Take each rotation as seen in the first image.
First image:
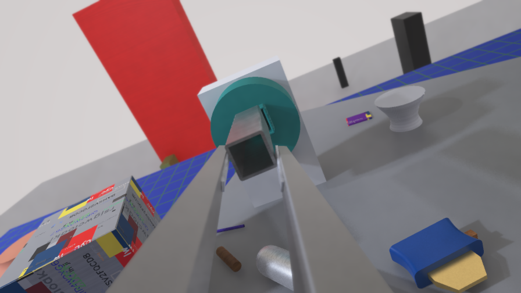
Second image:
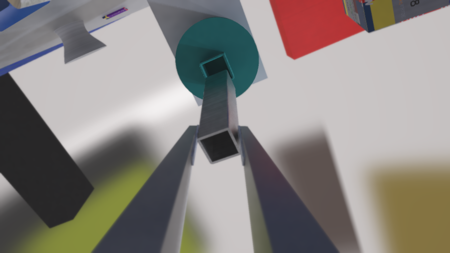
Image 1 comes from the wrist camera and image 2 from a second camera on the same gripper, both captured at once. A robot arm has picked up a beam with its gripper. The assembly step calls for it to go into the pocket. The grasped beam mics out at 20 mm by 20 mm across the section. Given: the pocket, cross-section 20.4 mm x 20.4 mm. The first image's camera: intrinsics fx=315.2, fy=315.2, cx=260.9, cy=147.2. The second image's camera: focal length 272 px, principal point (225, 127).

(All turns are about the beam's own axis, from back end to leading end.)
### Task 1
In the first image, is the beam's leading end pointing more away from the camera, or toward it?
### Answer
away
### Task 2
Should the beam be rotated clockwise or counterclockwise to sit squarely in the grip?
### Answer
clockwise
